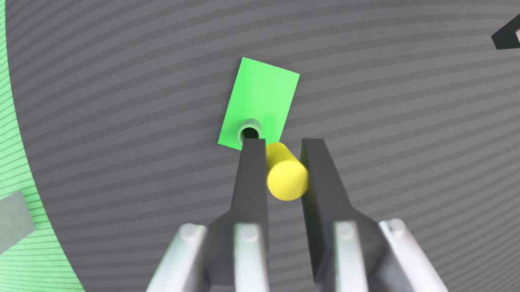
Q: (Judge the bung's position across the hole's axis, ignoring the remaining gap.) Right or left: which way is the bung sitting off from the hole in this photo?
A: right
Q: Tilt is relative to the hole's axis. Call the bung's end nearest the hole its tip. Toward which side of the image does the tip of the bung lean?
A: Left
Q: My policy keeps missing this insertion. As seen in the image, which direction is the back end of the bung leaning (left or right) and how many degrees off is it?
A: Right, 2.6 degrees
